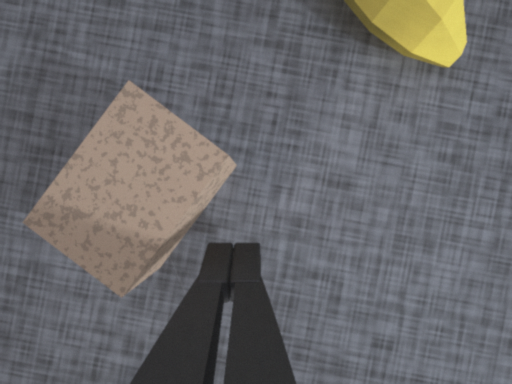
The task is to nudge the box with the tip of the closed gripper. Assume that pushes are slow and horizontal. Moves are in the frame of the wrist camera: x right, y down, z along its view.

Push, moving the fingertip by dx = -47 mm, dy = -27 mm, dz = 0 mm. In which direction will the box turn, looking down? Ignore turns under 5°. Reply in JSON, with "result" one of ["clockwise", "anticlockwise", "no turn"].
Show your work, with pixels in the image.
The push goes from (234, 252) to (123, 188).
In the image, it goes mostly left.
The center of mass is at (146, 189).
The push's line passes below the center of mass.
Pushing left, below the center of mass, turns it clockwise.
Answer: {"result": "clockwise"}
